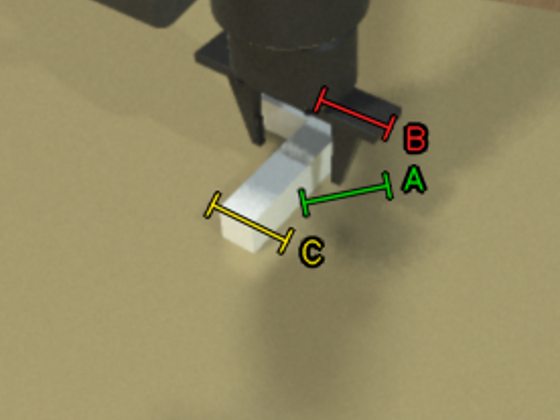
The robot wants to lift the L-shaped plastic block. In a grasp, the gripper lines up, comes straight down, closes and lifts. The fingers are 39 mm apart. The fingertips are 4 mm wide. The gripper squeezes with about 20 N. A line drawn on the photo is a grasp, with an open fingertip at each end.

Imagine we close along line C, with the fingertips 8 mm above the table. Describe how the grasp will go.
It's held firmly, and lifts cleanly.
